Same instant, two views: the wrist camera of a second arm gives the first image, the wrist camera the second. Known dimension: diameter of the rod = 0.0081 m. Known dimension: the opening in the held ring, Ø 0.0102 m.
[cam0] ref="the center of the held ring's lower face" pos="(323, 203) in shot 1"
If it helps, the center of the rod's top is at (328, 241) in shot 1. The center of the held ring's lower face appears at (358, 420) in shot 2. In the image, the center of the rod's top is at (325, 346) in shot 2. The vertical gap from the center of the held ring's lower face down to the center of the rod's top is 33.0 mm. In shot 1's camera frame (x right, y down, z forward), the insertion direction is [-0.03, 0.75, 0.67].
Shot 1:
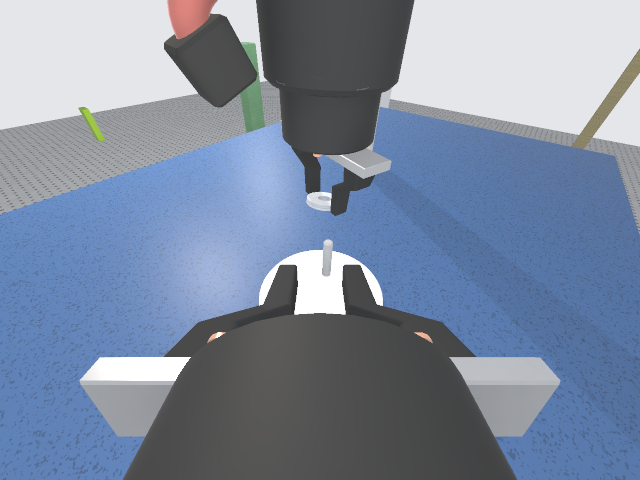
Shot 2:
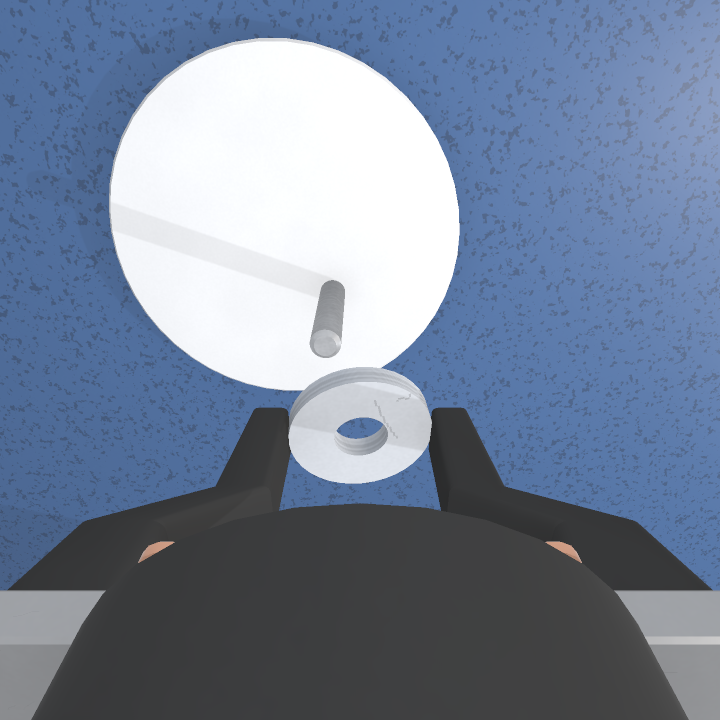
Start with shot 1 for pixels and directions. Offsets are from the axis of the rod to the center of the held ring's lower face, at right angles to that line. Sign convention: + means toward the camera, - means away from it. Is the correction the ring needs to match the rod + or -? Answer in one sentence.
The correction is +.
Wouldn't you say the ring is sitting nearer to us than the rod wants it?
No
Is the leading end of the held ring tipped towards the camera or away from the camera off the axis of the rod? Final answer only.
Towards
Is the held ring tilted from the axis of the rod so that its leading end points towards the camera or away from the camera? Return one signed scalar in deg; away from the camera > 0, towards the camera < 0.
-11
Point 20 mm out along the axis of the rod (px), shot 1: (329, 222)
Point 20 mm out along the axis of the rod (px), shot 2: (319, 386)
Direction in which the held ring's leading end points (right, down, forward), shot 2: [-0.10, -0.60, 0.79]
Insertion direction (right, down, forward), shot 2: [0.00, -0.46, 0.89]
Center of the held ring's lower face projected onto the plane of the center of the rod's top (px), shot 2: (359, 346)
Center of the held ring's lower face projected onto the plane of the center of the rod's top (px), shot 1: (322, 236)
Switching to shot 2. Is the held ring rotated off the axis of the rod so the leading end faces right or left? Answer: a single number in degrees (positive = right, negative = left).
-7
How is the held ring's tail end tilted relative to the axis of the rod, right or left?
Right
